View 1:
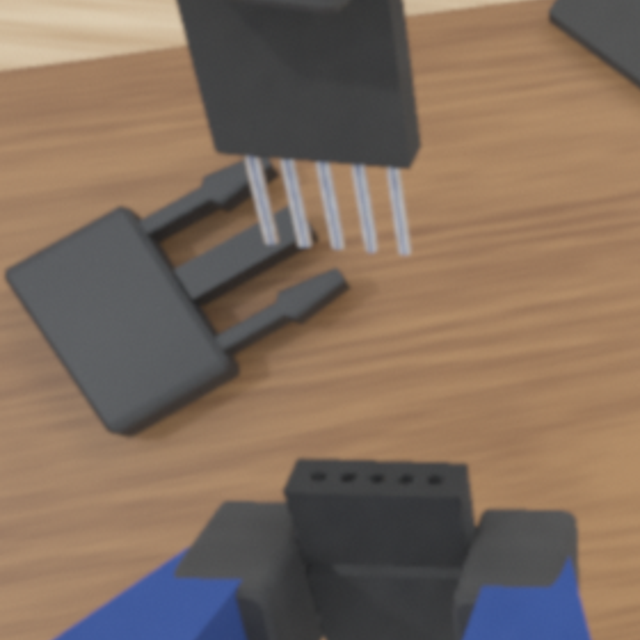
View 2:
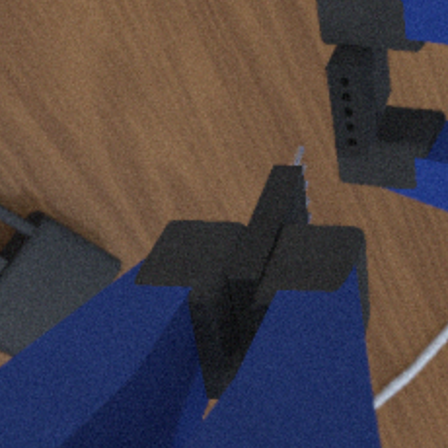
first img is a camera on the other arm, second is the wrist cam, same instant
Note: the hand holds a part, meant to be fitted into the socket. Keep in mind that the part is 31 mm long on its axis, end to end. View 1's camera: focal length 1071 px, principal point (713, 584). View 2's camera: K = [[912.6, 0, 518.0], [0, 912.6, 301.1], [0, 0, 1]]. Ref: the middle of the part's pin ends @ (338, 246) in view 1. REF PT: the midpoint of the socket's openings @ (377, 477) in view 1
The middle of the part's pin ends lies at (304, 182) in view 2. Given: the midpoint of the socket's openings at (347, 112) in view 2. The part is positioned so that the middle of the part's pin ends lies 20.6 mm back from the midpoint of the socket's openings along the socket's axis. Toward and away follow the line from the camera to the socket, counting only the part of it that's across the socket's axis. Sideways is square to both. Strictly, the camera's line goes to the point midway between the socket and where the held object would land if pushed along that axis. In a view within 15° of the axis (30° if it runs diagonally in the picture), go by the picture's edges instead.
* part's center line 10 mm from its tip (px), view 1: (313, 114)
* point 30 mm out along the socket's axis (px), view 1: (306, 130)
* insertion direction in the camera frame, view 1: [-0.05, 0.73, 0.68]
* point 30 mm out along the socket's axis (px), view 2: (302, 222)
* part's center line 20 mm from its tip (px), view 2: (273, 268)
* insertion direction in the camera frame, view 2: [0.04, -0.62, 0.78]
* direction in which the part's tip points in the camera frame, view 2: [0.00, -0.61, 0.80]
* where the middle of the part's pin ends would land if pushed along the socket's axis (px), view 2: (335, 112)
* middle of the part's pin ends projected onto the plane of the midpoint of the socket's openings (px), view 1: (382, 464)

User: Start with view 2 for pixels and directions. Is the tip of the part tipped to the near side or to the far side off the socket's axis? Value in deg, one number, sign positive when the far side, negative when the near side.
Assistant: 2

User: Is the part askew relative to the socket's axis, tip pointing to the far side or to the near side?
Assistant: far side

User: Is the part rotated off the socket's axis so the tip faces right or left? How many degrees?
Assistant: left, 2°

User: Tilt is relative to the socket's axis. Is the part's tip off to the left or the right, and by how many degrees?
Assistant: The left, 2°

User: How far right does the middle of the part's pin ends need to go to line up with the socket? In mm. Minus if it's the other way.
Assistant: 1.7
